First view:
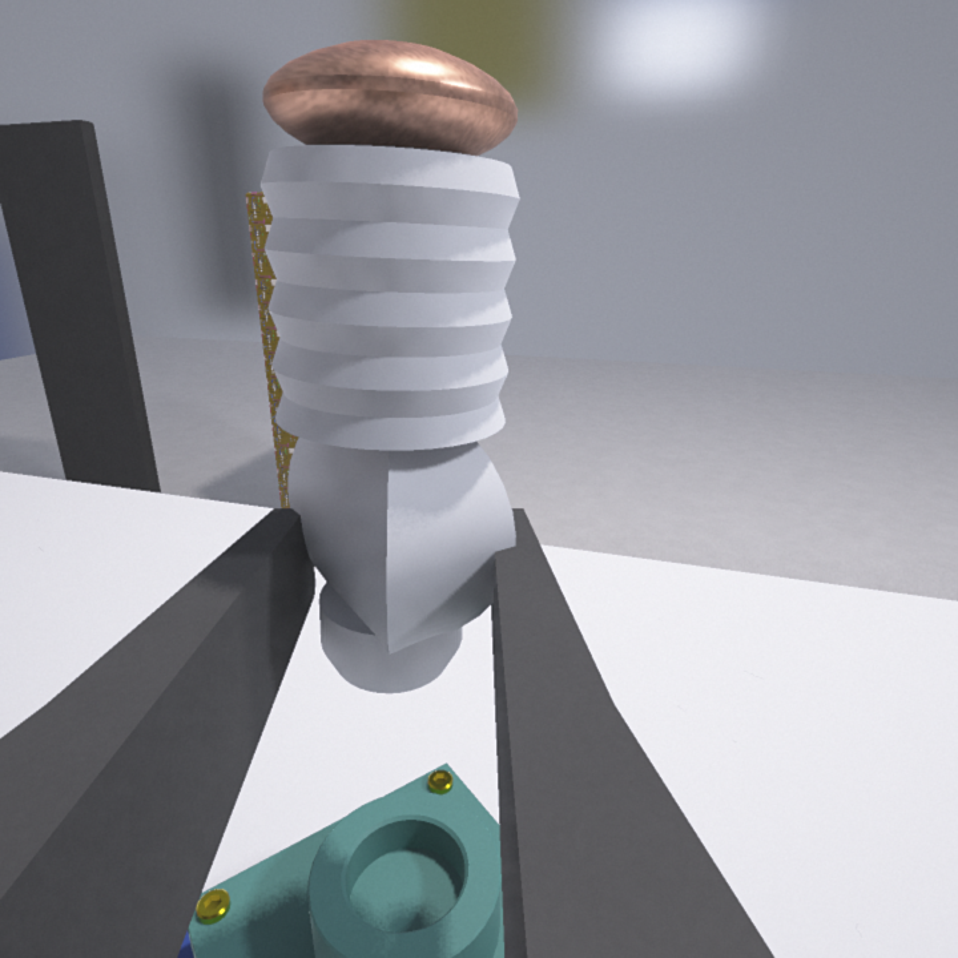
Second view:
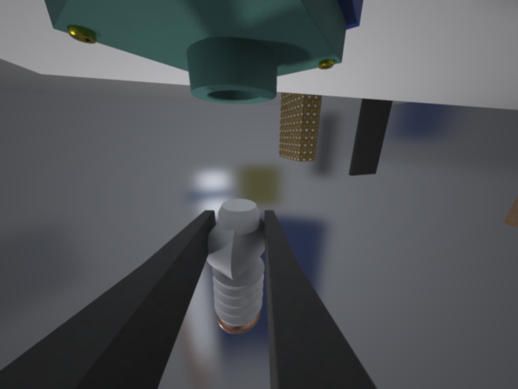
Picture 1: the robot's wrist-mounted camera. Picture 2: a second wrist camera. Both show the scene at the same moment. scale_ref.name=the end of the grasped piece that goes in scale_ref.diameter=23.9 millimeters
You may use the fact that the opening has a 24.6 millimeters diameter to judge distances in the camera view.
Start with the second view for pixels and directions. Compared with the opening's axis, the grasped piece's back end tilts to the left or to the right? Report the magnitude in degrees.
Left, 3 deg

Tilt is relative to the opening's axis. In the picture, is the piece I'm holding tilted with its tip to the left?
No

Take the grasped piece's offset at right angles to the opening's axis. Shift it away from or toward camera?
Away

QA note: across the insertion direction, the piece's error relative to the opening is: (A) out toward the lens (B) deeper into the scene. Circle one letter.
A
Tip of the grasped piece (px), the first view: (392,655)
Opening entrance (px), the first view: (405,868)
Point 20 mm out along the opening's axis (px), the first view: (401,794)
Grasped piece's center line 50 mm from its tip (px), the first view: (392,369)
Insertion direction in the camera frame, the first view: [0.00, 0.94, 0.34]
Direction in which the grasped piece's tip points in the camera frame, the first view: [-0.05, 0.94, 0.34]
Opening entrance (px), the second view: (235,97)
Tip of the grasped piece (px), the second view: (239,204)
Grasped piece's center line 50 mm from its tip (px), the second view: (238,274)
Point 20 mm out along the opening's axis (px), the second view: (236,141)
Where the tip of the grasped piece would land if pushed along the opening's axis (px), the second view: (234,95)
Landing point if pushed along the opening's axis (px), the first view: (404,879)

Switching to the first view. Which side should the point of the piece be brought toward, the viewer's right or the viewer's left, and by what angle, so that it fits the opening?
The viewer's right, 3°

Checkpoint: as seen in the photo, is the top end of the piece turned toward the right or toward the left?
right
